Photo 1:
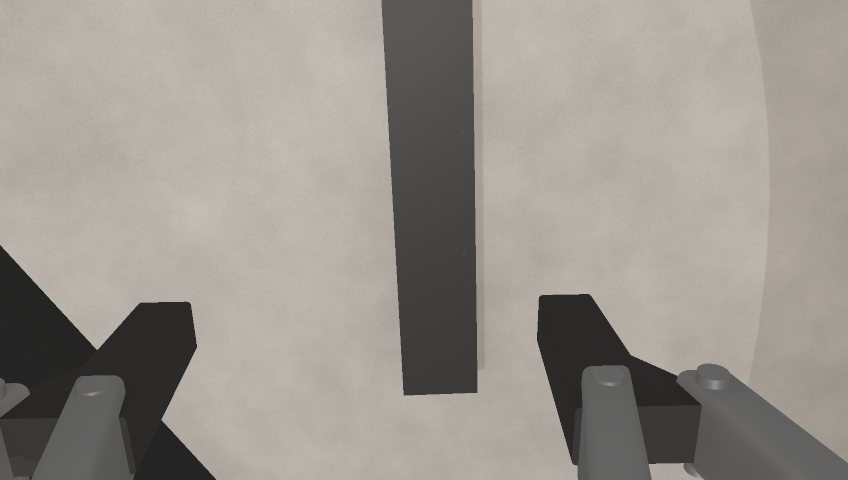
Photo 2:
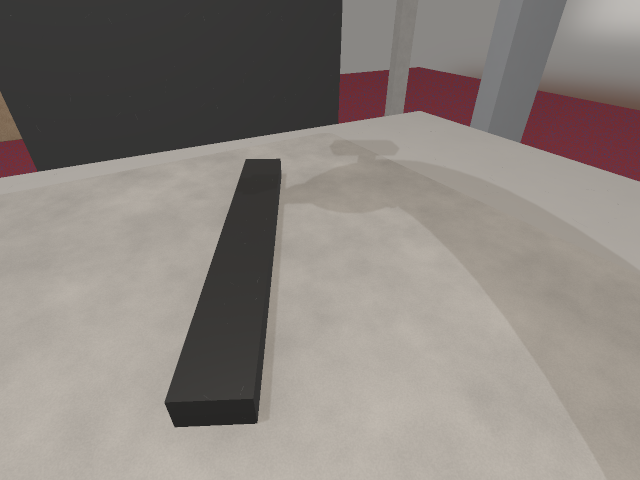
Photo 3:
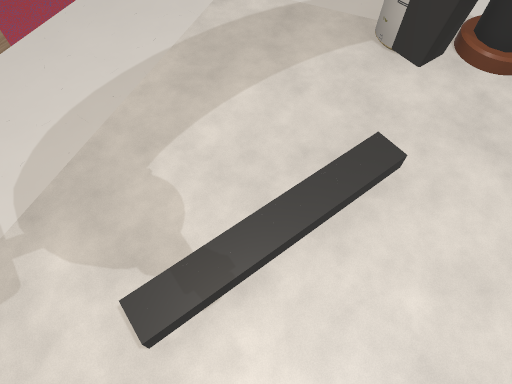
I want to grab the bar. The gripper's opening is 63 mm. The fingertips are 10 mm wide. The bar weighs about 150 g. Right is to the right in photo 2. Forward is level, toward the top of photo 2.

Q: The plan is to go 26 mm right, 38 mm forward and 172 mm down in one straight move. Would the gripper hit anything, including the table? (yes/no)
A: no
